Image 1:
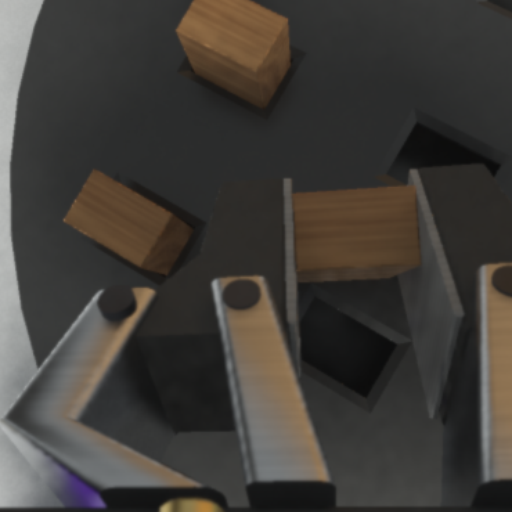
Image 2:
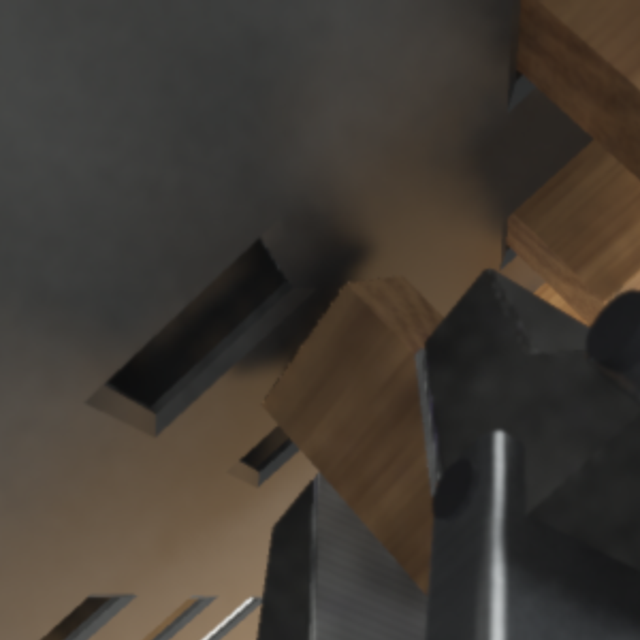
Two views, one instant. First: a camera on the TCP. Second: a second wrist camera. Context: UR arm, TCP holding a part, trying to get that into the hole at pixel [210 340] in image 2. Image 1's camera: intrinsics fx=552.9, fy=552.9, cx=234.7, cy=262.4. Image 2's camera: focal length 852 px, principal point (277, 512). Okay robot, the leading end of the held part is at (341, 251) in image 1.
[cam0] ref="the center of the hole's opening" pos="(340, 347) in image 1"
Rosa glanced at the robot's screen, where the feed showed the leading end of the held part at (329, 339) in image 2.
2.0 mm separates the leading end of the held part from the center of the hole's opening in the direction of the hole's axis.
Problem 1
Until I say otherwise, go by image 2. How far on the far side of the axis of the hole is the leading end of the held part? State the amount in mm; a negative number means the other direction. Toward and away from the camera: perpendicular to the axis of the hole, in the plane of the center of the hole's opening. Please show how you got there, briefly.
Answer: Leading end at (329, 339), hole at (210, 340)
Gap along the axis ≈ 2.0 mm
Pushed straight in, it lands at (318, 326)
Its miss has a component of 62.8 px to the far side
Scale that way ≈ 3.8 px/mm
Offset = 62.8 / 3.8 = 16.5 mm
Answer: 16.5
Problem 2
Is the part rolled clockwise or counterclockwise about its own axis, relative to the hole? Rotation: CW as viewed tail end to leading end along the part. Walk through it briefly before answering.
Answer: Across its leading end, its midline runs from (289, 394) to (374, 277)
Matched to the hole, that would run from (270, 393) to (389, 284)
So it's rolled about 33° counterclockwise
Answer: counterclockwise
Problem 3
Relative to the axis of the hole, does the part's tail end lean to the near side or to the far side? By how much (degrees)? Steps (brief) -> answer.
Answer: Leading end at (329, 339)
10 mm back along its center line: (388, 404)
If it were straight, that would be at (388, 404)
The difference has a component of 0.0 px to the near side
At about 2.26 px/mm, that's 0.0 / 2.26 = 0.0 mm
Its tail end leans asin(0.0 / 10) = 0° that way
Answer: 0 deg
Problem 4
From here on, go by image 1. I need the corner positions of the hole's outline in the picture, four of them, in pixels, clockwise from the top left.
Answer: (315, 296), (398, 344), (366, 399), (283, 349)
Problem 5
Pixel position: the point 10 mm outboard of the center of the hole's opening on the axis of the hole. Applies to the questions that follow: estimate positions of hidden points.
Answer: (344, 350)
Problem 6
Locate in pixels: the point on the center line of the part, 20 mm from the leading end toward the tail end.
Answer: (349, 238)
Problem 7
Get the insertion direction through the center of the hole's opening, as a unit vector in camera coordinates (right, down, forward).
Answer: [0.12, 0.09, 0.99]
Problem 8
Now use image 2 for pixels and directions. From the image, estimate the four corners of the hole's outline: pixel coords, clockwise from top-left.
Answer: (109, 392), (267, 244), (299, 295), (161, 421)
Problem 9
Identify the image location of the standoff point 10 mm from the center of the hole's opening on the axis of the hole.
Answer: (276, 417)
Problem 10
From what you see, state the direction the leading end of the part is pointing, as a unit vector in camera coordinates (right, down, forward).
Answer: [-0.63, -0.75, 0.23]
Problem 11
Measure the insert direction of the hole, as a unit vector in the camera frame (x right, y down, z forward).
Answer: [-0.63, -0.75, 0.23]
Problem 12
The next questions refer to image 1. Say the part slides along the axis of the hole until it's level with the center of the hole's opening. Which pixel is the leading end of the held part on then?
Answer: (340, 252)
